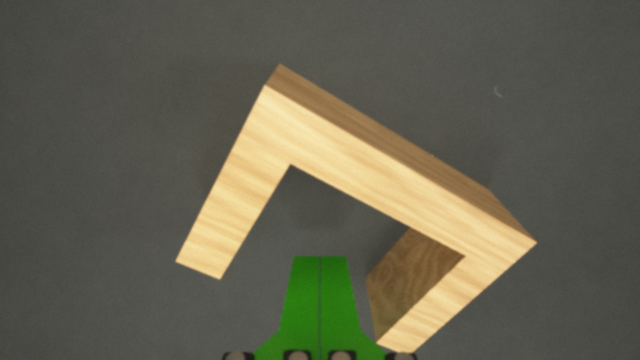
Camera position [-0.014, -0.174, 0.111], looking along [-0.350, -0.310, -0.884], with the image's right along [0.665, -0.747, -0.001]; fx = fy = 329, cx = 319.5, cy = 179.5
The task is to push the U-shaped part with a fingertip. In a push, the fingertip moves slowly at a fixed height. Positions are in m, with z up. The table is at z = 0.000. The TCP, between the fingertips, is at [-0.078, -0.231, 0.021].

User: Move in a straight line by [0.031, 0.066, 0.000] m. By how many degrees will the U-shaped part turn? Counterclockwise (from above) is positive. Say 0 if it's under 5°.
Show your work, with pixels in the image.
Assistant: The push goes from [319, 272] to [210, 82].
In the image, it goes mostly up.
The center of mass is at [361, 204]. Projected to the push's height, it's at [363, 213].
The push's line passes left of the center of mass.
Pushing up, left of the center of mass, turns it clockwise.
Answer: -29
